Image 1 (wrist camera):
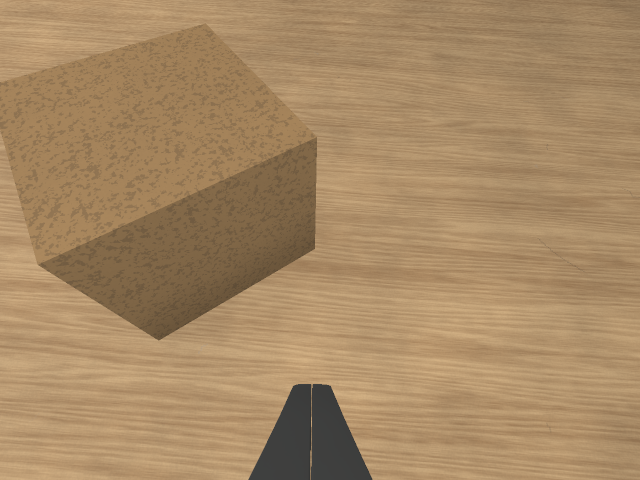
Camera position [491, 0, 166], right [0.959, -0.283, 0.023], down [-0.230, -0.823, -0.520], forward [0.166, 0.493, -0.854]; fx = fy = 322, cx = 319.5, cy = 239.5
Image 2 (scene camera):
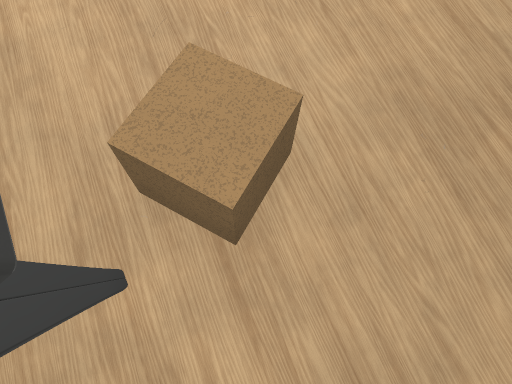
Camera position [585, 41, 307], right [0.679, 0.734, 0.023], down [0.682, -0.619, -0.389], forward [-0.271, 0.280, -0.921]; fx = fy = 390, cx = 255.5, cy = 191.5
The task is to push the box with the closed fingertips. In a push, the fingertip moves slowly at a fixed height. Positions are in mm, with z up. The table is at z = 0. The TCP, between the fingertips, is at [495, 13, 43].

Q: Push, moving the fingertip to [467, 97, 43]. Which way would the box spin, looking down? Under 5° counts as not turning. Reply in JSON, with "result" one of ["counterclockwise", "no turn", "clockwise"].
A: {"result": "no turn"}
